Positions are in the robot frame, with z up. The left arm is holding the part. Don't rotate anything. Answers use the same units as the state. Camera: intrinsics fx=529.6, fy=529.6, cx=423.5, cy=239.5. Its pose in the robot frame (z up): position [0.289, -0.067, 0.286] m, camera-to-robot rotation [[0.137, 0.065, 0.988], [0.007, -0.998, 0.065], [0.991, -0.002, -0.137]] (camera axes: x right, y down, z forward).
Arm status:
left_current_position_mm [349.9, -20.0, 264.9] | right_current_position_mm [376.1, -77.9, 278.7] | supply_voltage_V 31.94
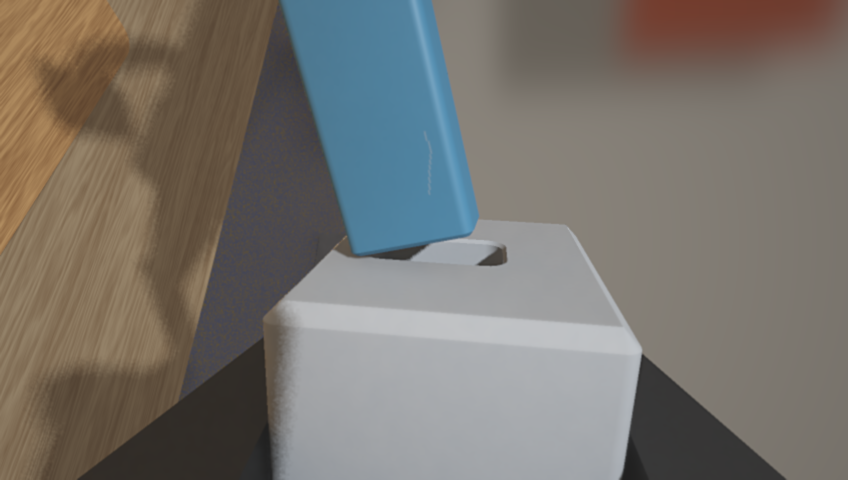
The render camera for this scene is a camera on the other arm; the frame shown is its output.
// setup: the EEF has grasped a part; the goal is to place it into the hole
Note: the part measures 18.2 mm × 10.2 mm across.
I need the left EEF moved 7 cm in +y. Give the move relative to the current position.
[0.0, 70.0, 0.0]
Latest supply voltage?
31.94 V
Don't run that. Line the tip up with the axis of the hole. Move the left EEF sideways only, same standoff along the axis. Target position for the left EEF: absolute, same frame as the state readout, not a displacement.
[354.6, -18.6, 267.3]
